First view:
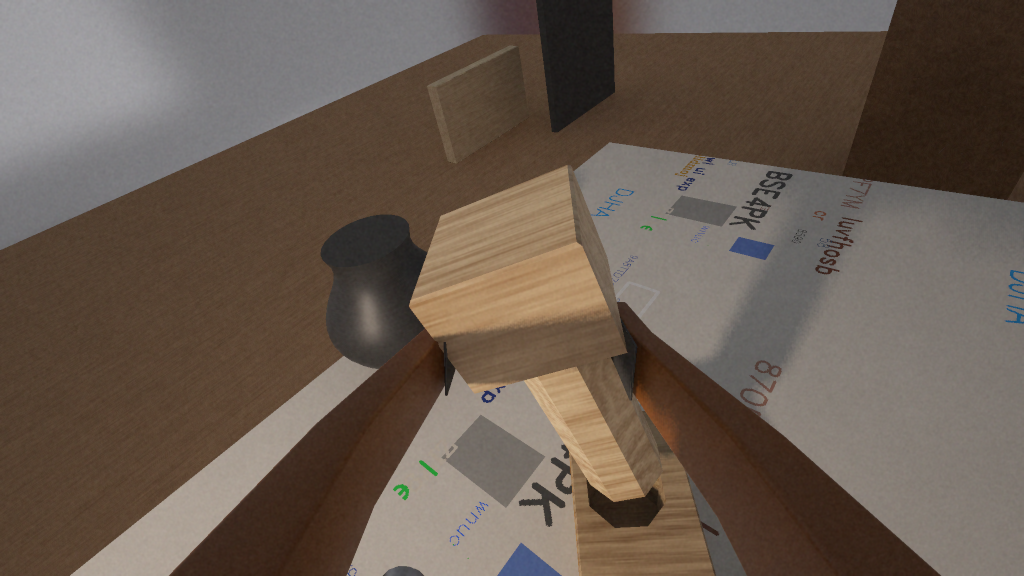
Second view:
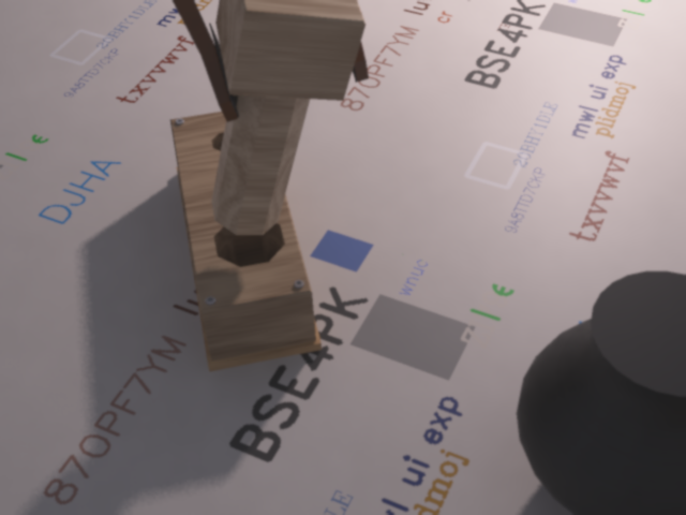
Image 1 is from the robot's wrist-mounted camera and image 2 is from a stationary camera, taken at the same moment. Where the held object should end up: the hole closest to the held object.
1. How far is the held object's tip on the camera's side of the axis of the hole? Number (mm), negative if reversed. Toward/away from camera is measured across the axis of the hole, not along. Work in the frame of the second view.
+0.5

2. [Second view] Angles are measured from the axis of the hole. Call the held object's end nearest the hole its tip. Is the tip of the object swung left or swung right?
It's swung left.

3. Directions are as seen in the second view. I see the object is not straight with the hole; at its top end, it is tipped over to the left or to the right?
It is tipped to the right.
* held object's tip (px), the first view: (623, 464)
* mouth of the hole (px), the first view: (624, 488)
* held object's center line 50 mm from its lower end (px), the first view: (587, 396)
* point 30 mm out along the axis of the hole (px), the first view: (623, 455)
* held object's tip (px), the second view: (244, 211)
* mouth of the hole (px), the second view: (249, 240)
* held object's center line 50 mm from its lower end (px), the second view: (261, 135)
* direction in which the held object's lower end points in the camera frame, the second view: [-0.24, 0.65, 0.72]
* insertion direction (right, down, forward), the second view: [0.02, 0.67, 0.74]
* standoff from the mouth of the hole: 21.4 mm
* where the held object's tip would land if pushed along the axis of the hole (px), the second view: (249, 241)
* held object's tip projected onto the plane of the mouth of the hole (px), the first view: (624, 487)
